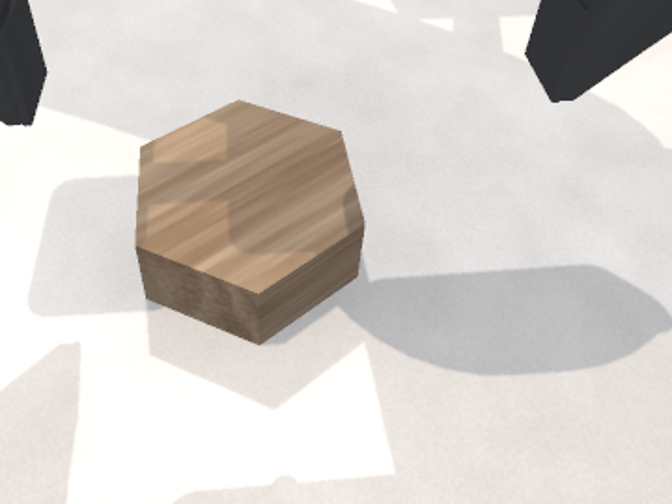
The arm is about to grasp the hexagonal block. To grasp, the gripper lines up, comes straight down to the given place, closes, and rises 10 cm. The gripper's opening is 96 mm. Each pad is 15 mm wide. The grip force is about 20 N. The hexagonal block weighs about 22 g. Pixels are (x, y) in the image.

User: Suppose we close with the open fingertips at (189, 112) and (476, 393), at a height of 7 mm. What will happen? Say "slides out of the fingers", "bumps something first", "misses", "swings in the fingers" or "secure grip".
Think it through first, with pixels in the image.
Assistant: Way in: clear.
The fingers overlap it by 13 mm from their tips.
Width at the pads: 46 mm
Once gripped, the pads press on it head-on.
Weight: about 22 g
Center of mass: (247, 211), 9 mm horizontally from the middle of where it's gripped
The pads can hold that.
Answer: secure grip
